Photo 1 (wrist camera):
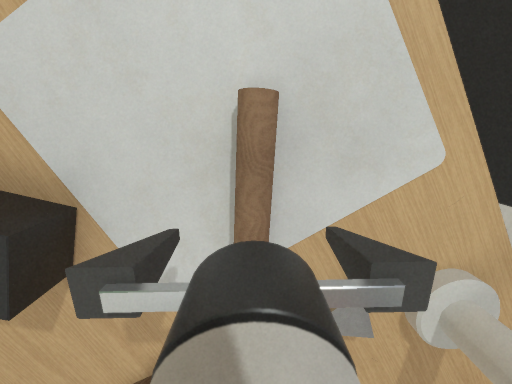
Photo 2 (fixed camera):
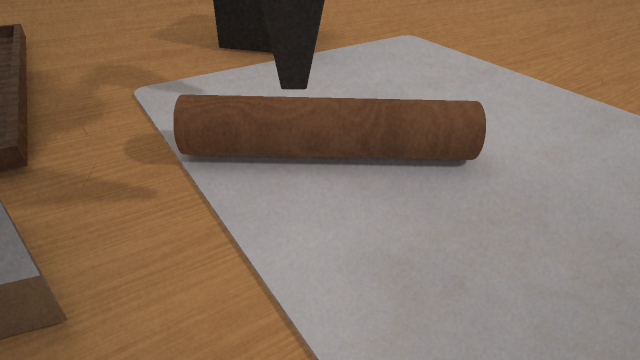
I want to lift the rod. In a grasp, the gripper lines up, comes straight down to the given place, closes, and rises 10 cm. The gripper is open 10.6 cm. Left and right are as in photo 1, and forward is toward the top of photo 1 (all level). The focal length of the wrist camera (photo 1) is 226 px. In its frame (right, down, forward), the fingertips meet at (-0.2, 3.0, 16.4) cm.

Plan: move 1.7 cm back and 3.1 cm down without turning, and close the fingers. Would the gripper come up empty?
Yes

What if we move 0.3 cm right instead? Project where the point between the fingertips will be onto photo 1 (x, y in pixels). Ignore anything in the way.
(257, 233)

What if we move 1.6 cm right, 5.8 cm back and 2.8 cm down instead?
(270, 278)
